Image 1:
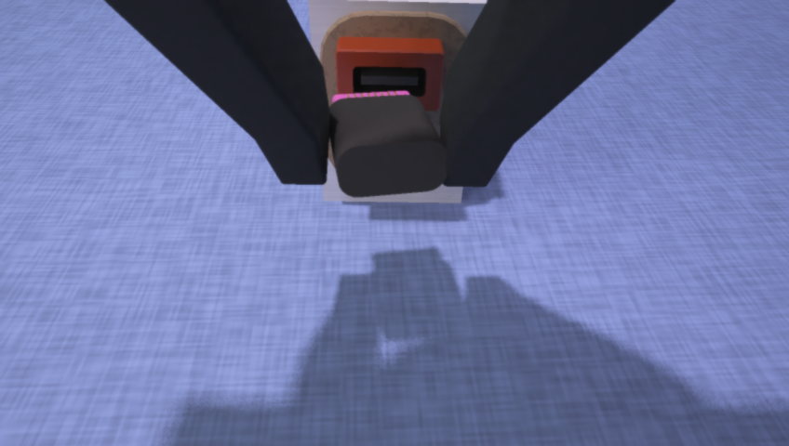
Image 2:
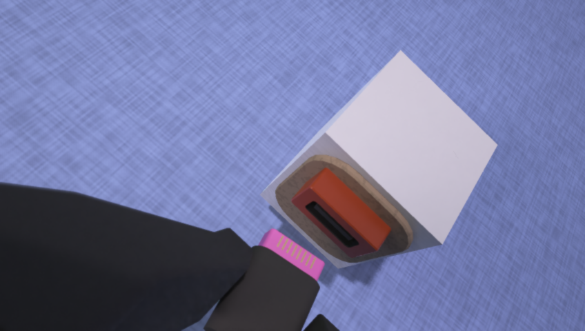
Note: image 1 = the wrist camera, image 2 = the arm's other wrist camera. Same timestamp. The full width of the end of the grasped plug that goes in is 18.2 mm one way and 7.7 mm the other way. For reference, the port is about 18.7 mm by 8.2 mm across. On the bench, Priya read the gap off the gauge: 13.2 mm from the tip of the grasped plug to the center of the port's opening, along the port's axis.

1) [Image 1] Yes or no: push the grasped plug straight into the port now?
No. Swing the grasped plug's tail end 10° left and 5° farther from the camera, pivoting on its tip. Move the grasped plug 4.3 mm right. Then guide it straight in.
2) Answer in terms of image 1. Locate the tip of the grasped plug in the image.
(371, 107)
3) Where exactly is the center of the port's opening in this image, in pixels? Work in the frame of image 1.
(389, 82)
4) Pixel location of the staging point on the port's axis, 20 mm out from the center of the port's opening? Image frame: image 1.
(389, 121)
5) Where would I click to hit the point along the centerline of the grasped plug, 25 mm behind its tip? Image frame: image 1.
(389, 158)
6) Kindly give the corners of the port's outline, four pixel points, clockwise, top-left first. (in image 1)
(352, 66), (427, 67), (425, 97), (353, 96)
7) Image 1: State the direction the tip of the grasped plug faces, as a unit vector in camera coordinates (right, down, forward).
[-0.18, -0.57, 0.80]
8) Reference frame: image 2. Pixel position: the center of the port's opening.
(331, 224)
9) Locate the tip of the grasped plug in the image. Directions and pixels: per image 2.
(294, 248)
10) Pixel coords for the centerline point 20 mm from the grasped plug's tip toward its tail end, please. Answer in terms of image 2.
(261, 313)
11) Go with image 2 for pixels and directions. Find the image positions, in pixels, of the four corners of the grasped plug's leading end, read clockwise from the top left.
(263, 233), (273, 227), (326, 263), (314, 268)
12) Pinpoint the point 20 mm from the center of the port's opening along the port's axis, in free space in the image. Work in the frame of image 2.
(291, 277)
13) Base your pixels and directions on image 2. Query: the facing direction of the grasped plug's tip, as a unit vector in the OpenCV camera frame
[0.43, -0.72, 0.54]
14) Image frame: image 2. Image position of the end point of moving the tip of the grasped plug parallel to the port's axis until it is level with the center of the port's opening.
(320, 215)
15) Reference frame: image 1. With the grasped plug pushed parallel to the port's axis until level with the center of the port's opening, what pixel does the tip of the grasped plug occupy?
(372, 82)
